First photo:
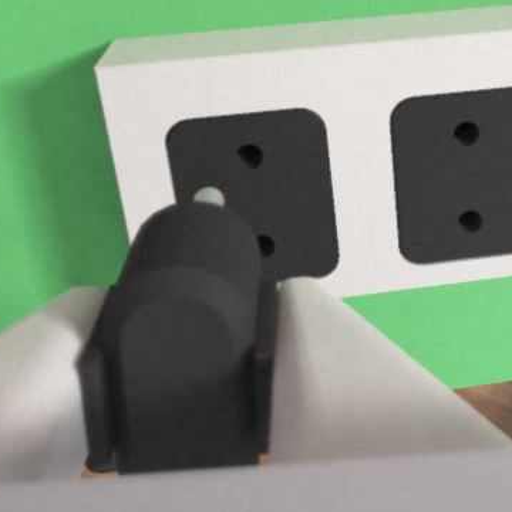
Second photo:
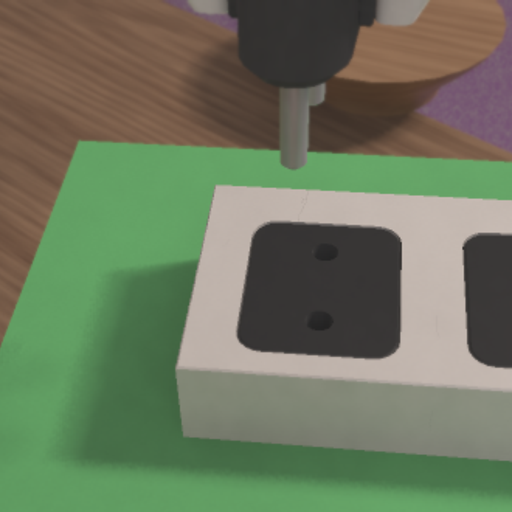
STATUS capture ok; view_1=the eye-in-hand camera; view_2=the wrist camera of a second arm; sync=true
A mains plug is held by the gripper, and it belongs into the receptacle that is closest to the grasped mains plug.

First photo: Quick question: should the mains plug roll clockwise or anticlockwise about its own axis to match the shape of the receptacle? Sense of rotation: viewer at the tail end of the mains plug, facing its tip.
Anticlockwise

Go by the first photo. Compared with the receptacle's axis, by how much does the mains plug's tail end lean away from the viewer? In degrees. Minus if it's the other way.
-1

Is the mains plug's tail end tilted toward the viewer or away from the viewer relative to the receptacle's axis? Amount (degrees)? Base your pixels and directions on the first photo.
1 degree toward

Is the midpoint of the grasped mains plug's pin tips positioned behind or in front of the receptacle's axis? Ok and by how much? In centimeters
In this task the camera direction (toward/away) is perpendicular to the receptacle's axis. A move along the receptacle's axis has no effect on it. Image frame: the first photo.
0.41 cm in front

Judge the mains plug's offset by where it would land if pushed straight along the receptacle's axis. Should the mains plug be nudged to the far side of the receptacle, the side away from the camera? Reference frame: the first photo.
Yes
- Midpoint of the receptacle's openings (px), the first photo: (255, 202)
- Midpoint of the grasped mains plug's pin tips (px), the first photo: (212, 254)
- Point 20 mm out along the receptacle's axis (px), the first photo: (251, 254)
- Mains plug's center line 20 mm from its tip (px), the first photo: (198, 326)
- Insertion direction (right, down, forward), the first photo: [-0.16, -0.35, 0.92]
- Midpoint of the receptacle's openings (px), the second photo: (322, 285)
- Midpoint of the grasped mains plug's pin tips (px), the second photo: (302, 130)
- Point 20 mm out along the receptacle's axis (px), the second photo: (327, 195)
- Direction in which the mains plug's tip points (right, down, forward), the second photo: [0.02, 0.62, 0.78]
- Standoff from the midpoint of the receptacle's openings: 2.85 cm
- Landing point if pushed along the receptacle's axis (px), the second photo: (298, 264)
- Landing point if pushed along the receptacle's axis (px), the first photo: (225, 179)

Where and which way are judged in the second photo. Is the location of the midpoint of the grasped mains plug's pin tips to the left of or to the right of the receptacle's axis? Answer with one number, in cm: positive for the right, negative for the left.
-0.47

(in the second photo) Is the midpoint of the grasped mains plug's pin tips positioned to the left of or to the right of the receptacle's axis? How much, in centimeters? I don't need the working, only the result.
0.47 cm left
